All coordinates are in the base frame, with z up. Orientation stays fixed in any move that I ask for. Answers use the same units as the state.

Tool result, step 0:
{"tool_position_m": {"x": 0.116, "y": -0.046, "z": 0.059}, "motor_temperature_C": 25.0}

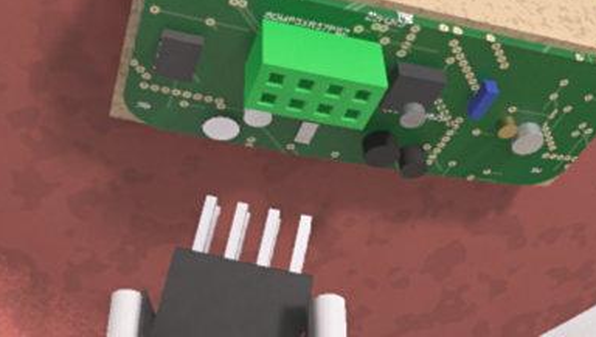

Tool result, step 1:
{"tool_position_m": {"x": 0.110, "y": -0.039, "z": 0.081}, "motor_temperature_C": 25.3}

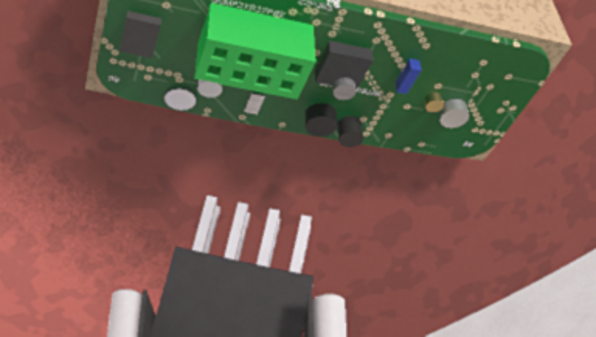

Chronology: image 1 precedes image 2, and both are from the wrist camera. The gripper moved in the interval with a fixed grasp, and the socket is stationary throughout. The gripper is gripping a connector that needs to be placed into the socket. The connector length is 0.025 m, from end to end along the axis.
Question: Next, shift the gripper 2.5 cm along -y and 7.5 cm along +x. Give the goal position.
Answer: {"x": 0.185, "y": -0.064, "z": 0.081}
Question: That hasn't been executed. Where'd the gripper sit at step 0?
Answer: {"x": 0.116, "y": -0.046, "z": 0.059}
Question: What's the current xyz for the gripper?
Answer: {"x": 0.110, "y": -0.039, "z": 0.081}
